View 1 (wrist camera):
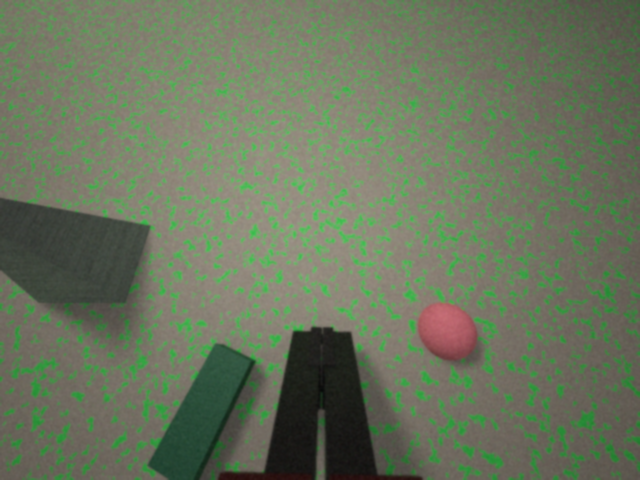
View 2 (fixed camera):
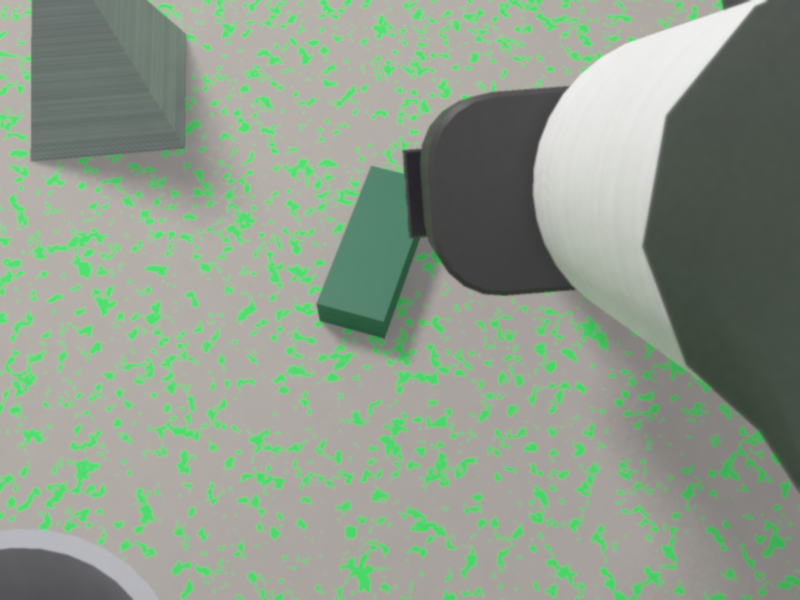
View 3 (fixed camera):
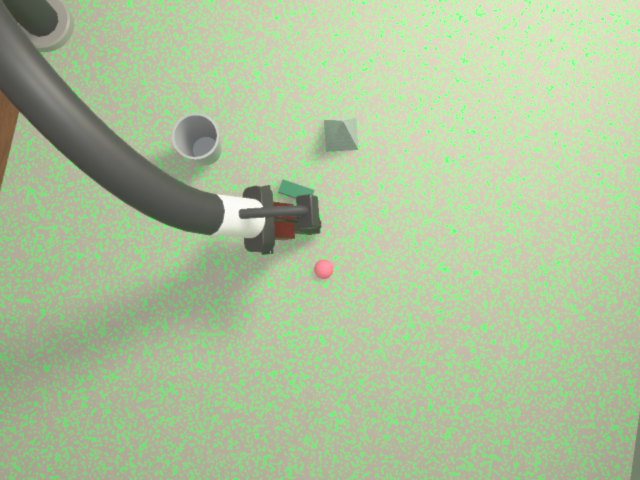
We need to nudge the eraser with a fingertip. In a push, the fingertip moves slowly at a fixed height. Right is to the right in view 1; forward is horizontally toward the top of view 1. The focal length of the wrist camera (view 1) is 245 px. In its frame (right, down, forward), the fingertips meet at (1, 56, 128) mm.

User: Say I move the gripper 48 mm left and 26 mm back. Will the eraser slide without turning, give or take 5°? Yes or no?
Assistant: No

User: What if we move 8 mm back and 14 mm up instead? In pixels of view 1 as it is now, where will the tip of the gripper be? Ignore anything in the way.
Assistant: (321, 364)
